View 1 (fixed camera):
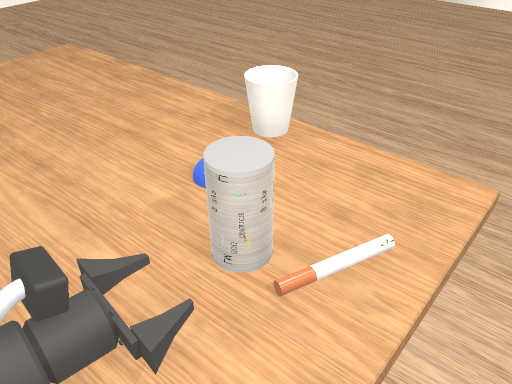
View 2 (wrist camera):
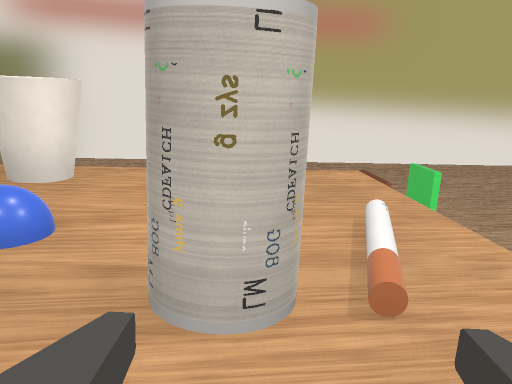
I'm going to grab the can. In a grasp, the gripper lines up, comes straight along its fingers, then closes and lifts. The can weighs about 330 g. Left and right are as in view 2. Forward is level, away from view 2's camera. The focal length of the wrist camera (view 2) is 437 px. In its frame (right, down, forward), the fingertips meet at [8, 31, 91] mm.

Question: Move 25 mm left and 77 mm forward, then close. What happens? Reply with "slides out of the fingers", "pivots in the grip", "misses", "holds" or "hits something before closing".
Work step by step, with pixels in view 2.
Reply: Open fingertips: [122, 216] and [299, 224]
Their height above the table: 43 mm
Way in: clear.
The fingers overlap it by 9 mm from their tips.
They meet a corner or a slope.
That's too steep for friction to hold.
Answer: slides out of the fingers
